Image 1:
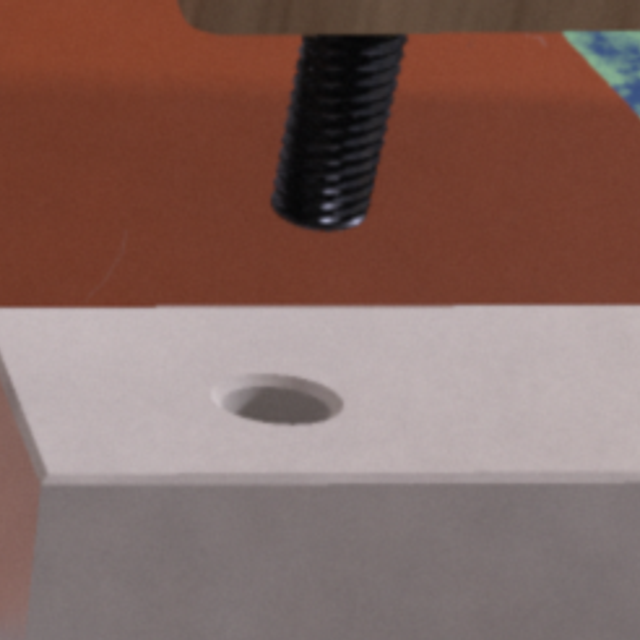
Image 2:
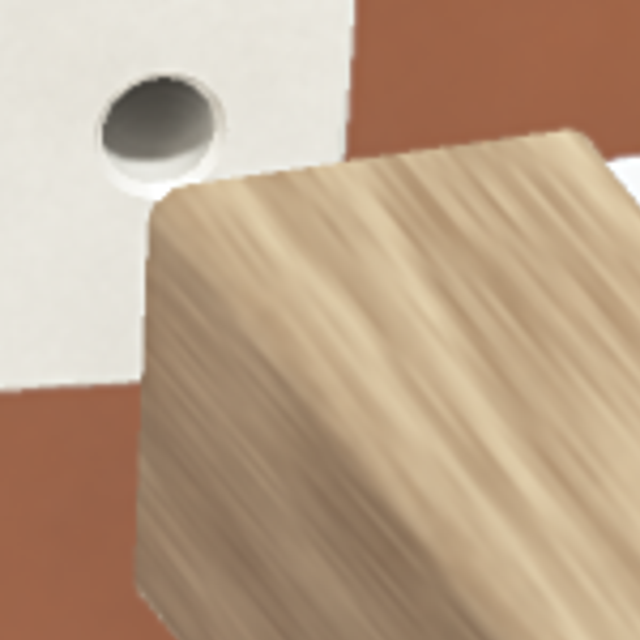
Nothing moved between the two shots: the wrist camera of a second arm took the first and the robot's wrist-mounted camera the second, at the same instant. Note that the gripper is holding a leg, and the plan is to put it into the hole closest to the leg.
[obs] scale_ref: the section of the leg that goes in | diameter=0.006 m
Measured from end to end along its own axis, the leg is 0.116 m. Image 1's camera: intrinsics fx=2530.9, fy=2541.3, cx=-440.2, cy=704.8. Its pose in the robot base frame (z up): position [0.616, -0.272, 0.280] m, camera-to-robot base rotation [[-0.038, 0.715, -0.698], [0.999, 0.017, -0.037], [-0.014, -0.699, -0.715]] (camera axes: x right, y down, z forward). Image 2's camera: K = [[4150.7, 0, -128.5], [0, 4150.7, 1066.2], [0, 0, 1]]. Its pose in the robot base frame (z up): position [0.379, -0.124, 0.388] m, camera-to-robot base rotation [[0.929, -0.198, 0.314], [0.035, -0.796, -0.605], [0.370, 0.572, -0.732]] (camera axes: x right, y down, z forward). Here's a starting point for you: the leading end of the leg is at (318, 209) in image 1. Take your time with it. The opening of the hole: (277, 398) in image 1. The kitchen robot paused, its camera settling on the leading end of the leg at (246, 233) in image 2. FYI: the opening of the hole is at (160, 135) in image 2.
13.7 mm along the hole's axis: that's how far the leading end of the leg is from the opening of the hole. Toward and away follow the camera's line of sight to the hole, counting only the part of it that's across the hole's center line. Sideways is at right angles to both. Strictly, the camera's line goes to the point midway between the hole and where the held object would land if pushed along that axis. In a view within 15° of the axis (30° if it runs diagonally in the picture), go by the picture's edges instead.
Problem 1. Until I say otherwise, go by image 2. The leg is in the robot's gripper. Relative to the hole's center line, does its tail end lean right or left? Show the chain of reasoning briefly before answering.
Tip at (246, 233)
30 mm back along its center line: (446, 477)
If it were straight, that would be at (348, 485)
The difference has a component of 94.8 px right
At about 19.04 px/mm, that's 94.8 / 19.04 = 5.0 mm
Its tail end leans asin(5.0 / 30) = 10° that way, so its tip points left
Answer: right
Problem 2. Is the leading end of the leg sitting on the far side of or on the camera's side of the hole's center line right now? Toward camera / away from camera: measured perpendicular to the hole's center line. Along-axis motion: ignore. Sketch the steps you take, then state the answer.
Image 2: tip at (246, 233), hole at (160, 135)
Image 1: tip at (318, 209), hole at (277, 398)
Let g be the gap along the axis, d the offset away from image 2's camera, and s the offset to the right in image 2
s ≈ 2.6 mm
In image 2 it looks 7.2 mm out along the axis: 0.45 g + 0.89 d - 0.01 s = 7.2
In image 1 it looks 11.6 mm out along the axis: 0.92 g - 0.24 d - 0.3 s = 11.6
Solving: g = 13.8 mm, d = 1.2 mm
Answer: far side
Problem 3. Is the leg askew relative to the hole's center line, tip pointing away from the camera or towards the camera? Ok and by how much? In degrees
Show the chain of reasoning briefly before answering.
Tip at (246, 233)
30 mm back along its center line: (446, 477)
If it were straight, that would be at (348, 485)
The difference has a component of 35.0 px away from the camera
At about 15.93 px/mm, that's 35.0 / 15.93 = 2.2 mm
Its tail end leans asin(2.2 / 30) = 4° that way, so its tip points towards the camera
Answer: 4° towards
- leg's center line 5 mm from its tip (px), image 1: (334, 134)
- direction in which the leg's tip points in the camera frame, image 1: [0.01, 0.76, 0.65]
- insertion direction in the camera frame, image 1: [0.00, 0.86, 0.50]
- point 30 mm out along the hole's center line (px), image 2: (248, 366)
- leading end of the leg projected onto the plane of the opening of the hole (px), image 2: (206, 134)
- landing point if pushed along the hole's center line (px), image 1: (286, 416)
